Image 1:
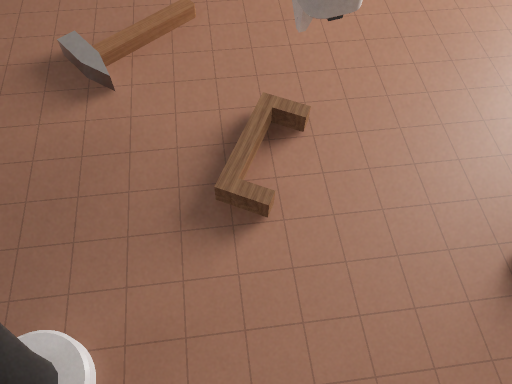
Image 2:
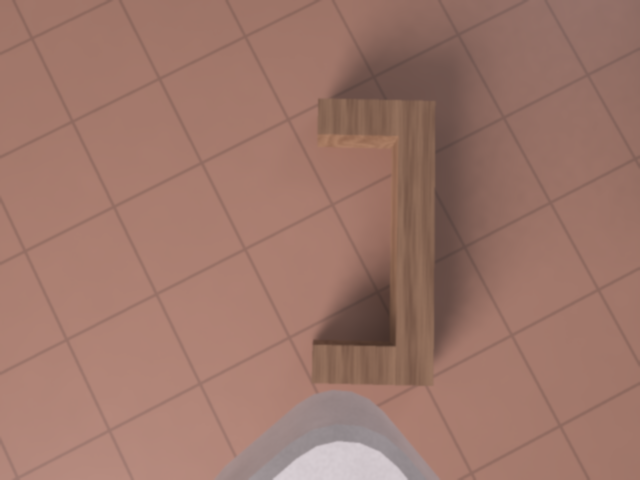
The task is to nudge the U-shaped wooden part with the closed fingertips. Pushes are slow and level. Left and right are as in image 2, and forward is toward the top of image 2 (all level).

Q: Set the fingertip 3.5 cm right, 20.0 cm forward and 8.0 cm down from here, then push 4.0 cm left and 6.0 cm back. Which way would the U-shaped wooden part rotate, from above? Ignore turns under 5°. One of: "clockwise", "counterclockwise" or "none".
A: counterclockwise

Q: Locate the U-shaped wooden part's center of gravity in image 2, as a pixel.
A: [390, 241]
